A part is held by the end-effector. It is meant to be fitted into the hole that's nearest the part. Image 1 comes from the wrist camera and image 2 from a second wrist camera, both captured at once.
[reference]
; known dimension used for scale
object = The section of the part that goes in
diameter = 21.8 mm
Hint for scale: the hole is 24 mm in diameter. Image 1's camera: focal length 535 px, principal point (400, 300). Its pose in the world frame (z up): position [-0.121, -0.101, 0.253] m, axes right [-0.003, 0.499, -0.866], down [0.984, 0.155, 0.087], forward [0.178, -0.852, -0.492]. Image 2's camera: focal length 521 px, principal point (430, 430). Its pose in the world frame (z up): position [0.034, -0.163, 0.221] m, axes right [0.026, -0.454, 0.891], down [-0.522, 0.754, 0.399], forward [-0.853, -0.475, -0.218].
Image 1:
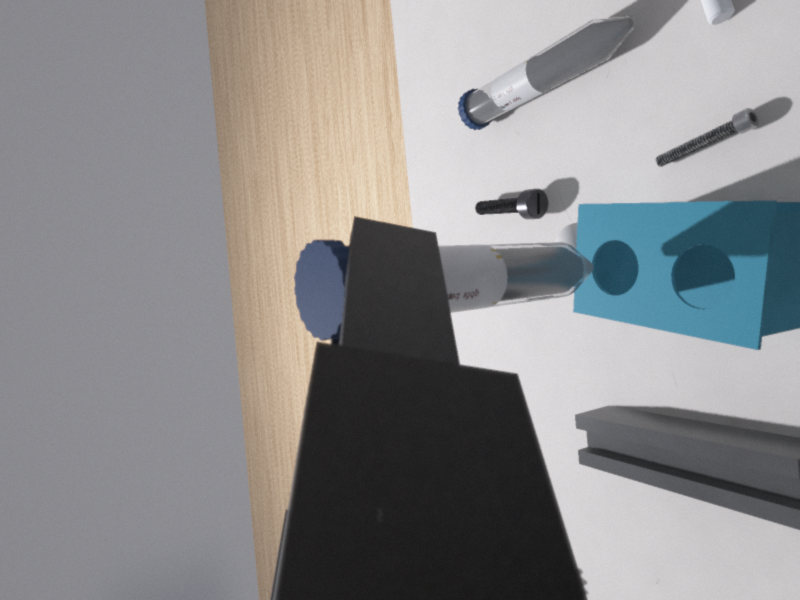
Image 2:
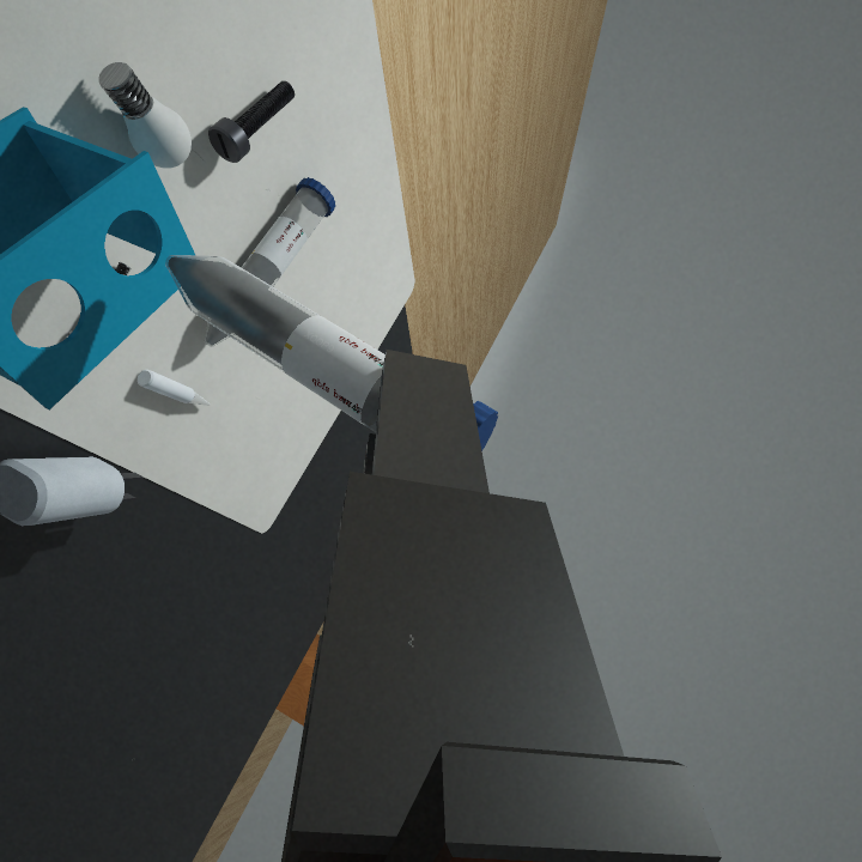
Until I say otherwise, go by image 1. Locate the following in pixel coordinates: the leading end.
(587, 267)
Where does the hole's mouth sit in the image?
(614, 267)
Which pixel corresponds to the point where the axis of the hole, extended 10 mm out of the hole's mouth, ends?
(598, 269)
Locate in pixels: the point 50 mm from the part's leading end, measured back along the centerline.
(508, 274)
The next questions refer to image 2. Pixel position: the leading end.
(172, 262)
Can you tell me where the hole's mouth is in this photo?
(135, 244)
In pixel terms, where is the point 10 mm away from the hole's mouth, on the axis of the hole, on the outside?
(156, 253)
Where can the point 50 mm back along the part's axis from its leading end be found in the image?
(276, 327)
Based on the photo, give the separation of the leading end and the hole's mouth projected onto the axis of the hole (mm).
16.5 mm
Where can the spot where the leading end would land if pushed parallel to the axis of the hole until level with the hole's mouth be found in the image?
(136, 247)
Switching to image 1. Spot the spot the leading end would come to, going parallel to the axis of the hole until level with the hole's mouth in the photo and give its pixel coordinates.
(614, 265)
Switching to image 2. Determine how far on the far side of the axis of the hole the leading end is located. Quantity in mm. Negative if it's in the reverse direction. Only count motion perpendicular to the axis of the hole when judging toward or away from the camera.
1.0
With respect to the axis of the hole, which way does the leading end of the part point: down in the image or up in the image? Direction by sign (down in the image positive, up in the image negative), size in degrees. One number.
-8
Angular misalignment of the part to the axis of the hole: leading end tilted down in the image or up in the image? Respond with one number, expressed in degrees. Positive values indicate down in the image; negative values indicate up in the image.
-8
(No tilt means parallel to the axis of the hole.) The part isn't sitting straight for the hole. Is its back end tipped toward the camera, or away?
Toward
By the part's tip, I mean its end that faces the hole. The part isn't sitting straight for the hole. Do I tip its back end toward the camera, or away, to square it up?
Away
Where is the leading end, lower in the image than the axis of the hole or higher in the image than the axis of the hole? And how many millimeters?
lower, 0.6 mm
